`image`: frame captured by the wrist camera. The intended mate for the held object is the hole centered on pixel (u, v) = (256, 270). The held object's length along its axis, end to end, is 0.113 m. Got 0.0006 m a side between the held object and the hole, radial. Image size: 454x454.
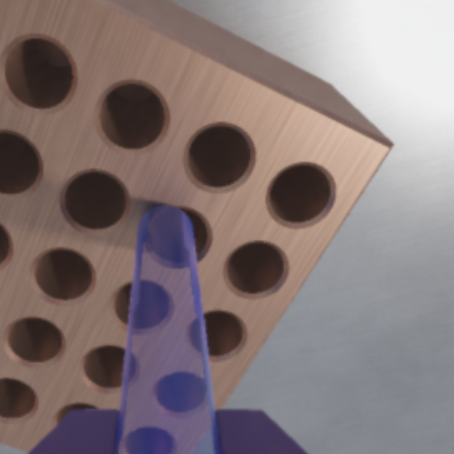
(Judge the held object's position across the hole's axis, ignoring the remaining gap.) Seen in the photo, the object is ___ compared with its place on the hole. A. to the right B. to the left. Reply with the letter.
B
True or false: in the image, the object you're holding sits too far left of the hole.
True
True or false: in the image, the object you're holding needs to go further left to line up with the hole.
False
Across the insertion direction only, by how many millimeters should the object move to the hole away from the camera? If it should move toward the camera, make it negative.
+17 mm
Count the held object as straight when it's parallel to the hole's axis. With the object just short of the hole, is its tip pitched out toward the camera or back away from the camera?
Back away from the camera
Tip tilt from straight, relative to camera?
5° away from the camera.
